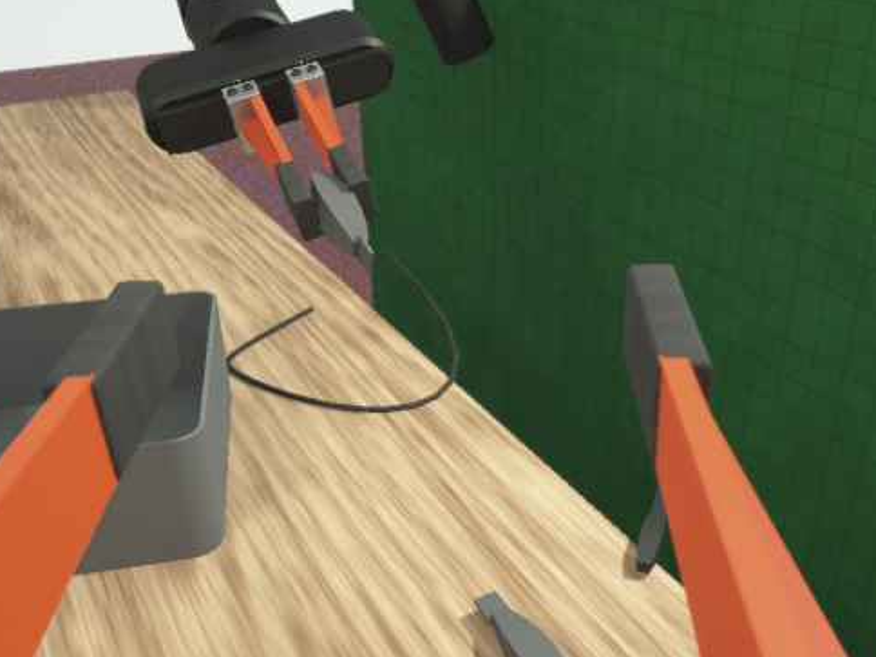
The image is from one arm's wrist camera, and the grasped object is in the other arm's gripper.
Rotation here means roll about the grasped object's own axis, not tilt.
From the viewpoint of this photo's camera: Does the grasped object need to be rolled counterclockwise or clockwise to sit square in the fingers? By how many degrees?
counterclockwise, 15°
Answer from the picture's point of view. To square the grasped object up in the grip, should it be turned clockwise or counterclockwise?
counterclockwise
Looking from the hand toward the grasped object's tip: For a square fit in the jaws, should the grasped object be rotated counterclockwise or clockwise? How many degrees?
clockwise, 15°
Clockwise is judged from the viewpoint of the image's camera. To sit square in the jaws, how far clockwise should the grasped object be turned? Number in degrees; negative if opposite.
-15
